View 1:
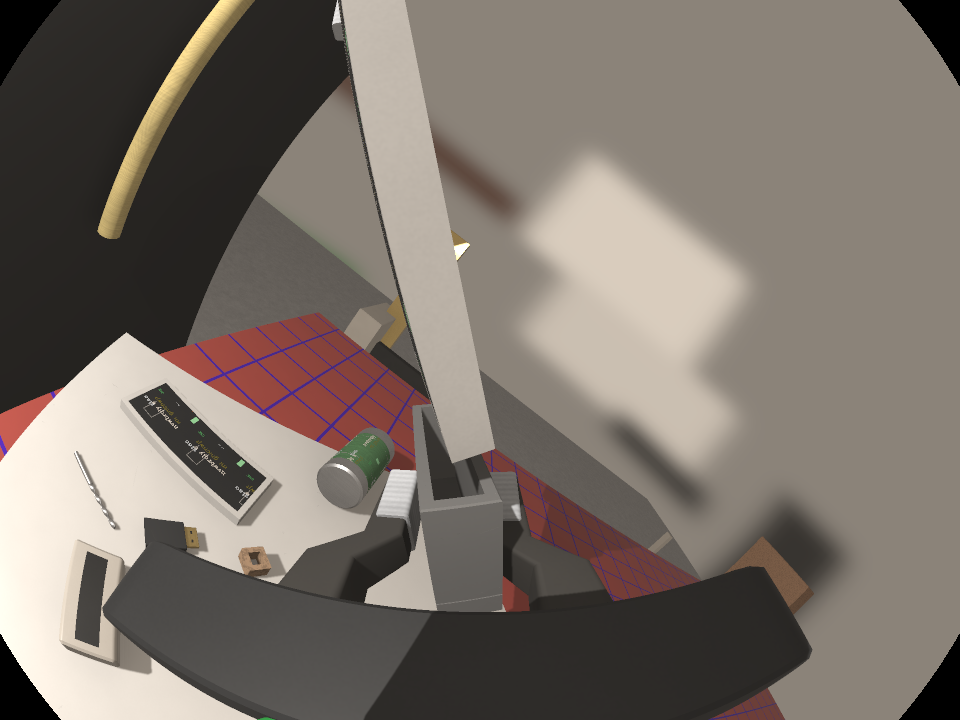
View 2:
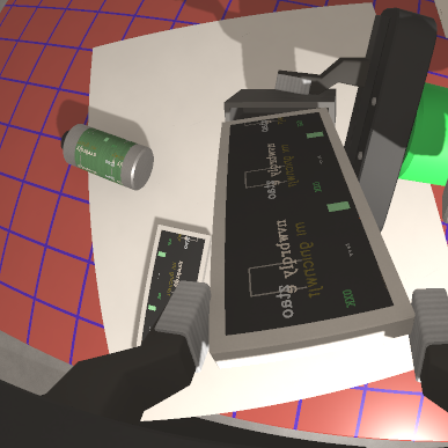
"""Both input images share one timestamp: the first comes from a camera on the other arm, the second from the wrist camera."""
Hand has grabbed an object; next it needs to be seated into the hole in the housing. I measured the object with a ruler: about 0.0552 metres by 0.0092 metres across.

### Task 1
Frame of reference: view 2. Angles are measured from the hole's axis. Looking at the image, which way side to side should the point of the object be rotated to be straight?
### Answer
Right
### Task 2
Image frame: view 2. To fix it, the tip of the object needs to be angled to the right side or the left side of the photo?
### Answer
It needs to be angled to the right side.
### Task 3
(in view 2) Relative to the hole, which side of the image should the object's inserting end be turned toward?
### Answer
Right
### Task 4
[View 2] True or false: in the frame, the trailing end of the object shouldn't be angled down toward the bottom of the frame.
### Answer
True
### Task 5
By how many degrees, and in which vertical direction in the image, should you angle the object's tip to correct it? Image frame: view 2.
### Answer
11° down
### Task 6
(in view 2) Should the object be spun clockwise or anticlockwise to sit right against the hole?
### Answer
clockwise
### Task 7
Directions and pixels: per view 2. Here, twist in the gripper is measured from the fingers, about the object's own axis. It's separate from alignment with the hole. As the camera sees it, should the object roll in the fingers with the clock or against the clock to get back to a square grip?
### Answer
with the clock
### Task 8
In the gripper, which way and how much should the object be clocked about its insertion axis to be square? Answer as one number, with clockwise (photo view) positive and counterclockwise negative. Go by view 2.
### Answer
3°
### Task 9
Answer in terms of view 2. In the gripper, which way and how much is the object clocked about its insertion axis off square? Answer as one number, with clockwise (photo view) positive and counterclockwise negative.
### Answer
-3°
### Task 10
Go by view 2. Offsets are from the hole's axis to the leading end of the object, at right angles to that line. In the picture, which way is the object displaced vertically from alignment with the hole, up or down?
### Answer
Up
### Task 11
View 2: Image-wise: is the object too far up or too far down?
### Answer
Too far up
